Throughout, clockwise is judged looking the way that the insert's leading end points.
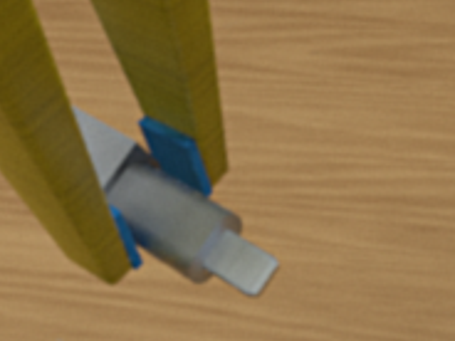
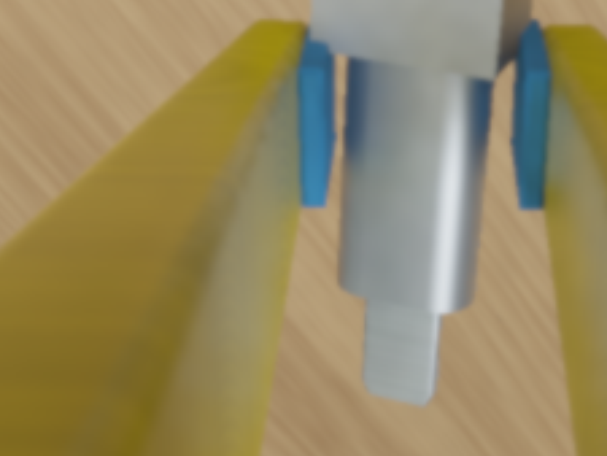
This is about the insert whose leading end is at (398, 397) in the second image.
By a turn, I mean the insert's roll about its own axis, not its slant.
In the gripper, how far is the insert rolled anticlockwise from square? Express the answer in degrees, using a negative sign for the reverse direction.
-17.9
